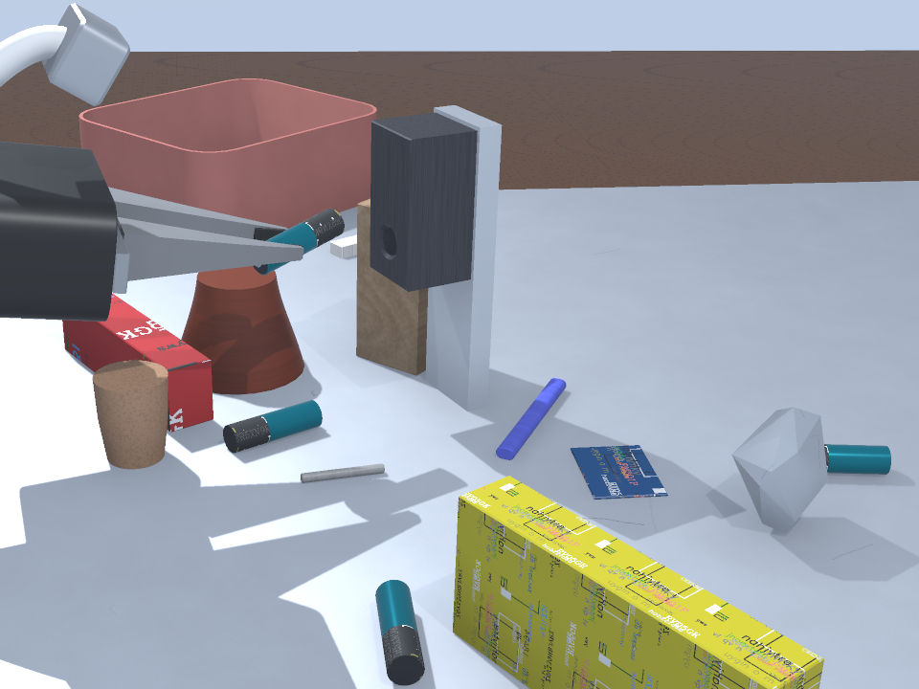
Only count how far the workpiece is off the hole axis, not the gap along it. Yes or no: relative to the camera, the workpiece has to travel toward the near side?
Yes

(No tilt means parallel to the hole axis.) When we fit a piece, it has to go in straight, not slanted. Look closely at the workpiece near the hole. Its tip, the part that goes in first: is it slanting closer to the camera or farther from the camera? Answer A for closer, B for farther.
B

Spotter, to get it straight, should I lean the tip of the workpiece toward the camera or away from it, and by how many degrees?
Toward the camera, 9.8°

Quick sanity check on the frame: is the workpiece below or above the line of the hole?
Above

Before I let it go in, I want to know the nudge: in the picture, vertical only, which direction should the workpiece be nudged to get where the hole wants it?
Down

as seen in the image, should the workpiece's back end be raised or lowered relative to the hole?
it should be raised.
